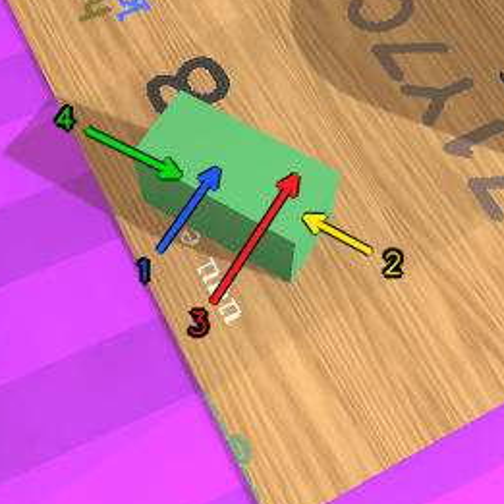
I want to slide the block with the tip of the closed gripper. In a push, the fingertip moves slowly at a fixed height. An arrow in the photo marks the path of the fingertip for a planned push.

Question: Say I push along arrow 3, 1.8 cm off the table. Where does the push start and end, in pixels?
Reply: From [213, 301] to [295, 177]

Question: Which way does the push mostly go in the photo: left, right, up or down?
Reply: up

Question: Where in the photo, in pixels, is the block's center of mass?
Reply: [236, 188]

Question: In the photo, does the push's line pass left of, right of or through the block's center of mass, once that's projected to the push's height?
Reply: Right of it

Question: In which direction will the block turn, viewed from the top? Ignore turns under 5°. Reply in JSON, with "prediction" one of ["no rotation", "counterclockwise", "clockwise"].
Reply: {"prediction": "counterclockwise"}
